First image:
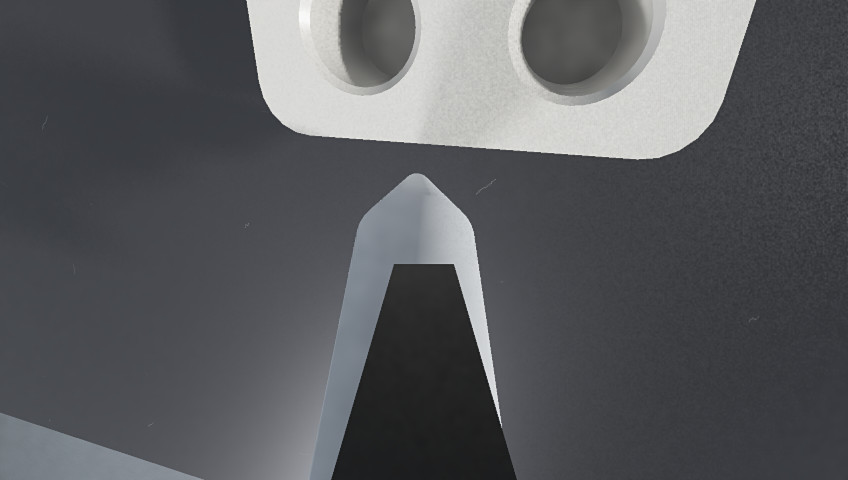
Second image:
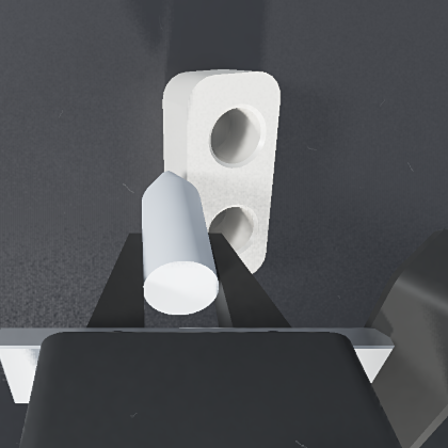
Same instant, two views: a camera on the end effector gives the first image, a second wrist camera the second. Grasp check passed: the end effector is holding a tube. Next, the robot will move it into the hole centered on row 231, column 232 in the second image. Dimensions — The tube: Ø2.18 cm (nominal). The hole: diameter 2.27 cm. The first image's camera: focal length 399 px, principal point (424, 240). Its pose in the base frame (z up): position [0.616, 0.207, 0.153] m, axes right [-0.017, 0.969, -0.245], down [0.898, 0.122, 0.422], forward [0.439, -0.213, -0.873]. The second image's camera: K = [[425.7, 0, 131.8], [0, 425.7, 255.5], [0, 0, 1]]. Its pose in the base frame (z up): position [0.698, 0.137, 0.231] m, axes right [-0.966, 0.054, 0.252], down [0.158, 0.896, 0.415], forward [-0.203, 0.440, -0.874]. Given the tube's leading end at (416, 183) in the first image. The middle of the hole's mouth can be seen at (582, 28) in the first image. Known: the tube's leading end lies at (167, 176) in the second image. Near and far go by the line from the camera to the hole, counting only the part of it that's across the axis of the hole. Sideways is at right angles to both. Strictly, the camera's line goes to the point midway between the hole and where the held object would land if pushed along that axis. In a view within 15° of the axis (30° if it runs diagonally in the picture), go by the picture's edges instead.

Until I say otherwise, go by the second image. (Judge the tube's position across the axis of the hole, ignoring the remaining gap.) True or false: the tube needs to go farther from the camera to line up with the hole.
True
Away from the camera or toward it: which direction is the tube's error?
Toward the camera.
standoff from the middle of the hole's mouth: 1.1 mm
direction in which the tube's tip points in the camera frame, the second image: [0.01, -0.64, 0.76]
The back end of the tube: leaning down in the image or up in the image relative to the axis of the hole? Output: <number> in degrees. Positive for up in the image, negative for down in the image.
-21
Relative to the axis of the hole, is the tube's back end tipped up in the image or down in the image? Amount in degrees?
21 degrees down
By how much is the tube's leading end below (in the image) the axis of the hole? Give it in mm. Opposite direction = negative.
-1.3
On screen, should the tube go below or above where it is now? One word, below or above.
below
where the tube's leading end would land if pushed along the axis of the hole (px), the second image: (167, 176)
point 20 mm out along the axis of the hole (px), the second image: (254, 249)
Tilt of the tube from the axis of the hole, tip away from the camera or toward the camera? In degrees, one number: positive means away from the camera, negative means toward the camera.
2
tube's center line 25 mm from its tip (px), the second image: (171, 211)
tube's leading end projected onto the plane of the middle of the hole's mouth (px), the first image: (418, 182)
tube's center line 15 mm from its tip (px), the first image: (415, 226)
